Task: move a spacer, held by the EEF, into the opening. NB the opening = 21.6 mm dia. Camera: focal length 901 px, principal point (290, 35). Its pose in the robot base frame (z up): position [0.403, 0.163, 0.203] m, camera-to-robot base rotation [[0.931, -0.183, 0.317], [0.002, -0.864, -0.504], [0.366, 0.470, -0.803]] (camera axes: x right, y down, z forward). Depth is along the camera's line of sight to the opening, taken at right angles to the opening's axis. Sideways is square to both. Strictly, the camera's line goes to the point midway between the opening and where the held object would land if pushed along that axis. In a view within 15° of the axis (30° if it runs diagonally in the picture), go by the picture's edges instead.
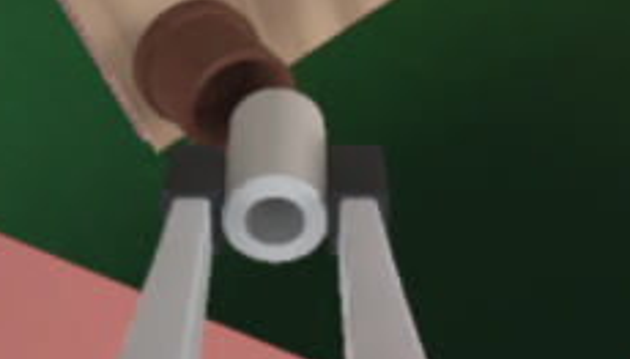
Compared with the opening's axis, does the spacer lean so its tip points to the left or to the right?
Right
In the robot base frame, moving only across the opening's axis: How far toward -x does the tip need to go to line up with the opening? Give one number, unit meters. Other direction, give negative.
+0.002
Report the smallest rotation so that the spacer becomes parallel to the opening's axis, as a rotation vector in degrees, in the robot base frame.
[0, 29, -2]
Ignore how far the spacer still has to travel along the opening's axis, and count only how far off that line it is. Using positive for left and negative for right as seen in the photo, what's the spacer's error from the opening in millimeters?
-2 mm
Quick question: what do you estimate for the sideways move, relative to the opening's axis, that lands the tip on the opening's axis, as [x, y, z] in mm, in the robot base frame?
[-2.5, -0.1, 0.4]
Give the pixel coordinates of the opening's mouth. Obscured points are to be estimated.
(240, 105)
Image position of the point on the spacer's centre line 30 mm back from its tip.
(275, 217)
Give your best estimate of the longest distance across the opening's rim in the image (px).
95 px
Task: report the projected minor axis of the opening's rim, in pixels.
73 px
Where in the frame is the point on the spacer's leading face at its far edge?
(301, 160)
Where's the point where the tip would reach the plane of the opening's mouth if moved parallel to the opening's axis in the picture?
(250, 102)
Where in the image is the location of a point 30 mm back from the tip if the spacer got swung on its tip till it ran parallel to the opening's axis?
(352, 203)
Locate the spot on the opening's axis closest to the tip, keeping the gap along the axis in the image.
(267, 132)
